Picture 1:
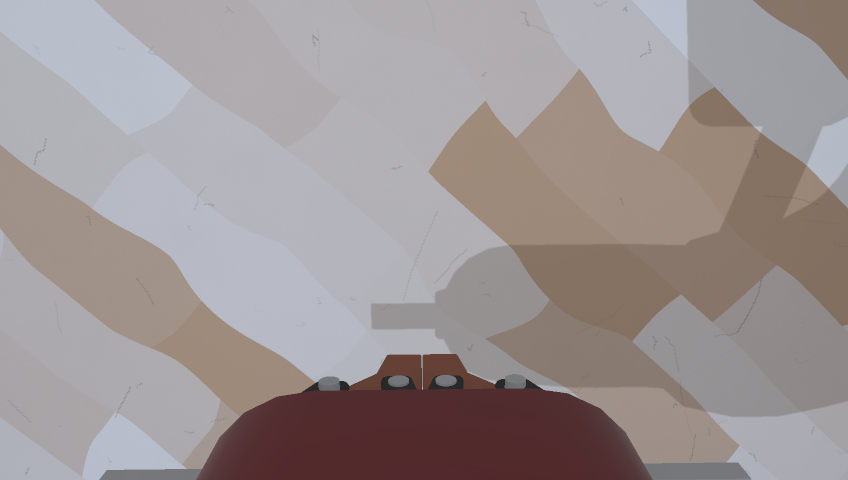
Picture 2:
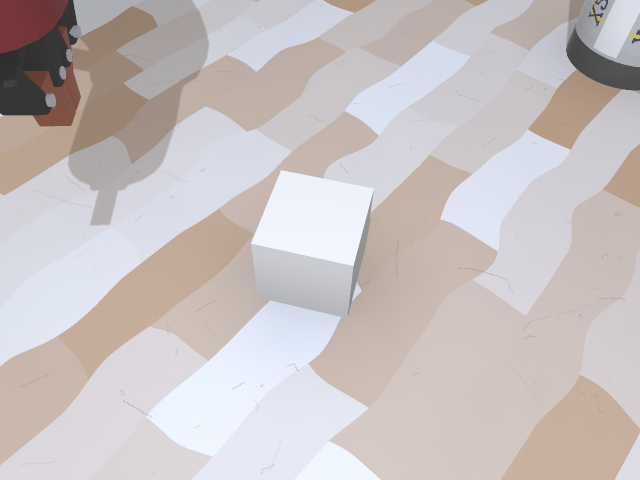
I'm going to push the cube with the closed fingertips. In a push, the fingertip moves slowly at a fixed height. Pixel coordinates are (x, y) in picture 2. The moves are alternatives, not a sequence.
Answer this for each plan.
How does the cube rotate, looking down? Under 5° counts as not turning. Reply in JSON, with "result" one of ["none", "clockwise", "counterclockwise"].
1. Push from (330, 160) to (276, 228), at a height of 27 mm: {"result": "counterclockwise"}
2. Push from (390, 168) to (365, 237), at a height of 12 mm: {"result": "clockwise"}
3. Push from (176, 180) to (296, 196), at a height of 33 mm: {"result": "clockwise"}
